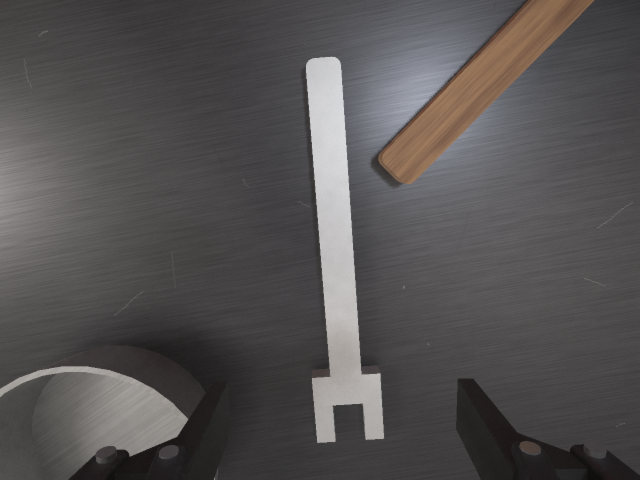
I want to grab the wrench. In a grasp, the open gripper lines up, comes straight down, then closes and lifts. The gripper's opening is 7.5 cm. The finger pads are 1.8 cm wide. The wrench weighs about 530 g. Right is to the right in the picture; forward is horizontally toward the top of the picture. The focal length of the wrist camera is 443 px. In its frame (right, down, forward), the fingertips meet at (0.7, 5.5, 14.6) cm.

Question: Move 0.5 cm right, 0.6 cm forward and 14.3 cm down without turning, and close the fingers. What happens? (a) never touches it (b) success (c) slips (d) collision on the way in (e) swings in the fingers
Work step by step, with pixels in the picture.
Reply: Open fingertips: (284, 278) and (400, 276)
Their height above the table: 0.5 cm
Way in: clear.
The fingers overlap it by 0.7 cm from their tips.
Width at the pads: 2.1 cm
Once gripped, the pads press on it head-on.
Weight: about 530 g
Center of mass: (338, 278), 0.1 cm horizontally from the middle of where it's gripped
The pads can hold that.
Answer: b

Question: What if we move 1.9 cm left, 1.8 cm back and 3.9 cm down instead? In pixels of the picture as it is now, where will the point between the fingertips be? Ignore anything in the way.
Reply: (293, 395)

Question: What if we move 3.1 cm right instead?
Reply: (437, 406)
